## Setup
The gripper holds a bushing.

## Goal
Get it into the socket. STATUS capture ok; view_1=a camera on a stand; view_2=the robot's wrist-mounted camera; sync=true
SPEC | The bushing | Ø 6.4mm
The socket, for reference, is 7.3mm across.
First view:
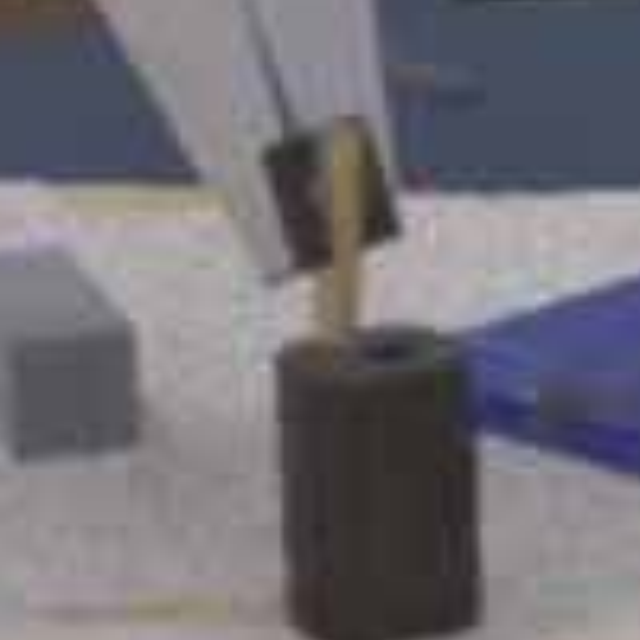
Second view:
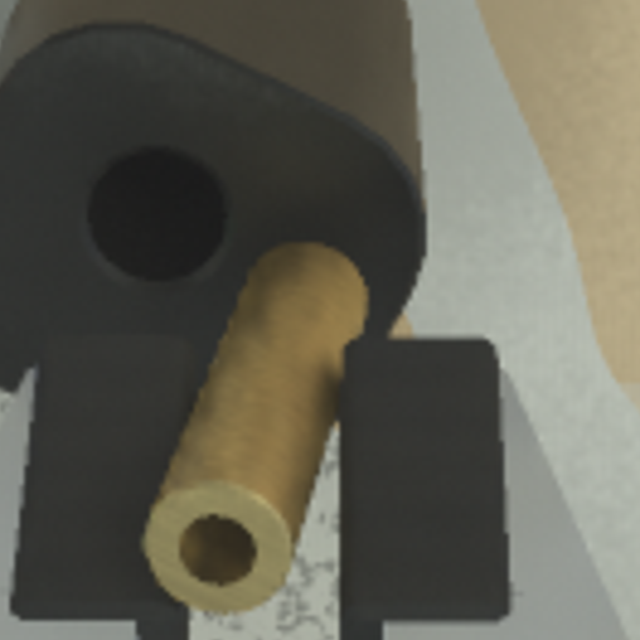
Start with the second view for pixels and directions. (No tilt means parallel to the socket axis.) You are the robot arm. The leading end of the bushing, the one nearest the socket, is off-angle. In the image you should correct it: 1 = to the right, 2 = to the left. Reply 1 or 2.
2
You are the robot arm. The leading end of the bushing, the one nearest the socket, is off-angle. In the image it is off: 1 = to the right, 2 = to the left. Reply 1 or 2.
1
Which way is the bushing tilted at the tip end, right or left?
Right
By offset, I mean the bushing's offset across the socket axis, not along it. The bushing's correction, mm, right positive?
-8.0 mm
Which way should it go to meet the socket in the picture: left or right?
Left
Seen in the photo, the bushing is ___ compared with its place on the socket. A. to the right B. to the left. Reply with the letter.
A
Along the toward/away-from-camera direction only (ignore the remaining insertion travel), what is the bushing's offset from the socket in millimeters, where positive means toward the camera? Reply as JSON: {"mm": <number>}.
{"mm": -2.0}
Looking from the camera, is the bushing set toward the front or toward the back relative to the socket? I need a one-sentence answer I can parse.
It is set toward the back.
